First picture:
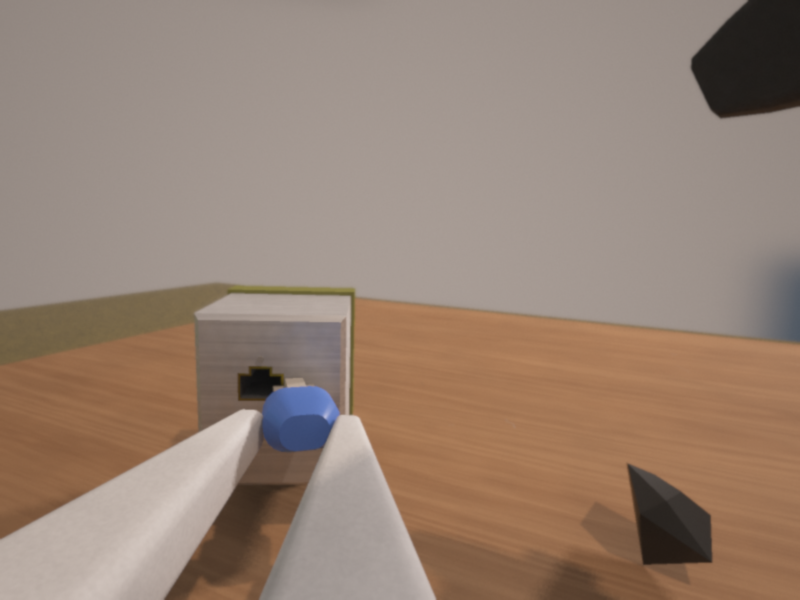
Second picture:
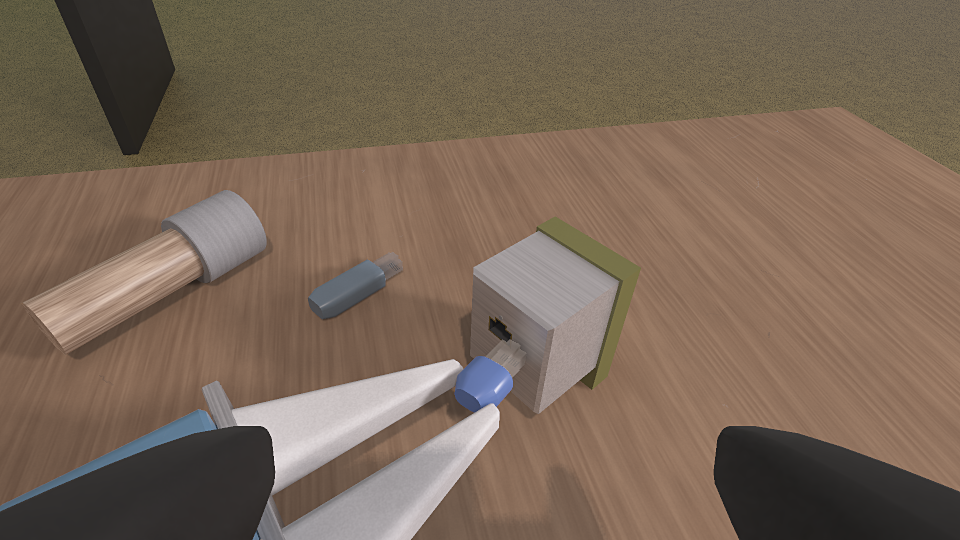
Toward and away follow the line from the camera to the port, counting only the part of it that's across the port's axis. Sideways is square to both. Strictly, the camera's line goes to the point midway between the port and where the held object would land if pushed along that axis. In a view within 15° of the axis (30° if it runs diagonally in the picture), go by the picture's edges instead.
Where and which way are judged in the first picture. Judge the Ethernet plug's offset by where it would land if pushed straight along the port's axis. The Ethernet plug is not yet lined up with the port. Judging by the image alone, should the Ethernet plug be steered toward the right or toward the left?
Toward the left
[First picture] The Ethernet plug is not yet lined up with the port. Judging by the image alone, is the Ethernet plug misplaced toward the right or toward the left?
Toward the right
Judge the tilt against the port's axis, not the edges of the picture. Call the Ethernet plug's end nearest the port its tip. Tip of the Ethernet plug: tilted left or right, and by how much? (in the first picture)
Left by 9°
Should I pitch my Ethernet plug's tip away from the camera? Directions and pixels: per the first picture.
No.
